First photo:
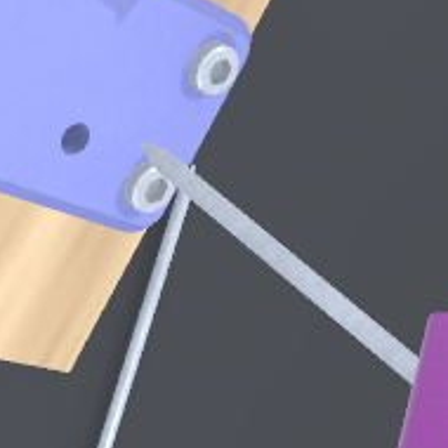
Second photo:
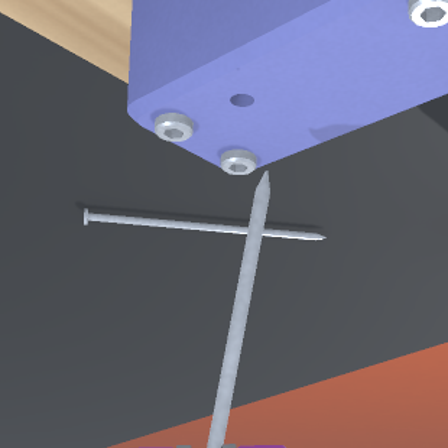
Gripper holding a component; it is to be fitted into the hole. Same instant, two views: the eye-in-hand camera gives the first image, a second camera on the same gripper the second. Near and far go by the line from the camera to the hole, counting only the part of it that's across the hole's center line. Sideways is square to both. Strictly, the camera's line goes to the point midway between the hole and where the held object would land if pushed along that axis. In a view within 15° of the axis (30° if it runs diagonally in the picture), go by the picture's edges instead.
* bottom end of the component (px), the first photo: [140, 142]
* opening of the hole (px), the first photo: [75, 138]
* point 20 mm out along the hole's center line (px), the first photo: [215, 234]
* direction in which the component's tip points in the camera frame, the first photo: [-0.71, -0.52, 0.48]
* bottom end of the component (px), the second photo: [266, 170]
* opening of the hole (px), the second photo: [242, 100]
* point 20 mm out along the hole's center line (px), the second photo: [238, 248]
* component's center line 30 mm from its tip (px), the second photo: [224, 396]
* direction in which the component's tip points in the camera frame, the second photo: [0.18, -0.97, 0.19]
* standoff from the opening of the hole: 8.9 mm
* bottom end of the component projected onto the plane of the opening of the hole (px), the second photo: [267, 106]
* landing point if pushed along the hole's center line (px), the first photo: [80, 102]
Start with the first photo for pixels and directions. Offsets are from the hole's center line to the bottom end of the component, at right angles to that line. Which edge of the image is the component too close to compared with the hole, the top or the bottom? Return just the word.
top
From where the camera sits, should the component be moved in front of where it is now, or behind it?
behind
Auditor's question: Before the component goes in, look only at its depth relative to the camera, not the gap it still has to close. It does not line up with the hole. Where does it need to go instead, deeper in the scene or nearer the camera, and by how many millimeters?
Deeper in the scene, 2.1 mm
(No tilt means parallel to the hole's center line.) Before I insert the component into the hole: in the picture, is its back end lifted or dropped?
Dropped
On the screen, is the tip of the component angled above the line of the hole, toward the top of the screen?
Yes
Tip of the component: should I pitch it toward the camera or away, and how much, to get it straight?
Away, 7°
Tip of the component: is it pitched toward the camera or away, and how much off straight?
Toward, 7°
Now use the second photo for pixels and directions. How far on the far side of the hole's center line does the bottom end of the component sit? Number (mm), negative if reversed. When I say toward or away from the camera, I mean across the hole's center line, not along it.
1.4
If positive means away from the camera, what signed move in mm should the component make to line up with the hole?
-1.4 mm
